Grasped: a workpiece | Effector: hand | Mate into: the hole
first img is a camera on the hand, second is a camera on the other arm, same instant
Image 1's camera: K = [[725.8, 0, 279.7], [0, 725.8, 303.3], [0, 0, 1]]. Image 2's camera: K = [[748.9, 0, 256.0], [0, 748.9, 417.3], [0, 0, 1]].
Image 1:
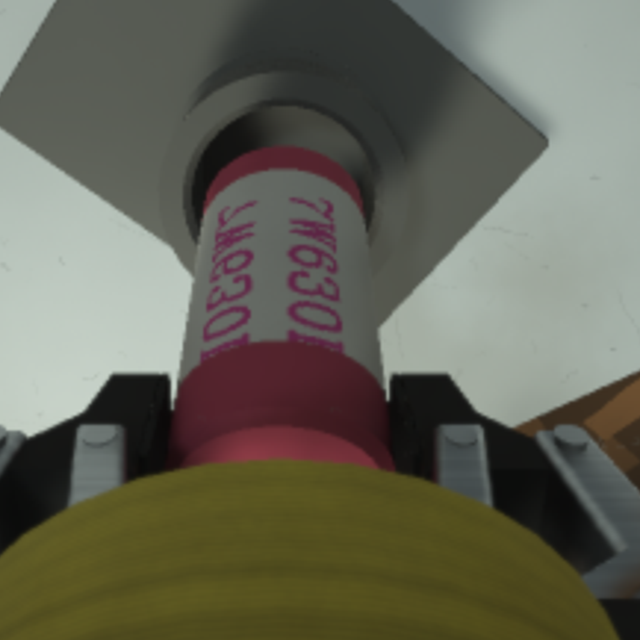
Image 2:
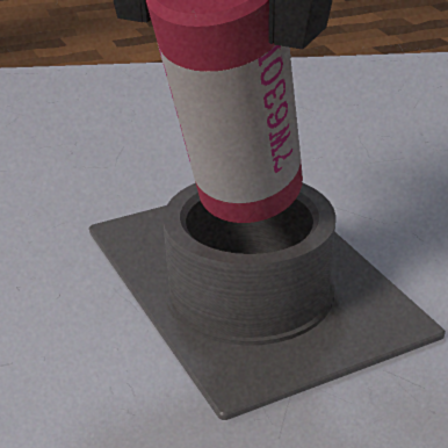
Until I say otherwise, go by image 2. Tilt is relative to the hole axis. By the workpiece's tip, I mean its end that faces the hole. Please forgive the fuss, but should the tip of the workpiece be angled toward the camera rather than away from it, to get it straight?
Yes

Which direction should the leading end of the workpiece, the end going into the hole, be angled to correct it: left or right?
left

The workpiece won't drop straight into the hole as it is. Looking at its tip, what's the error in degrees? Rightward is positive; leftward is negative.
+8°
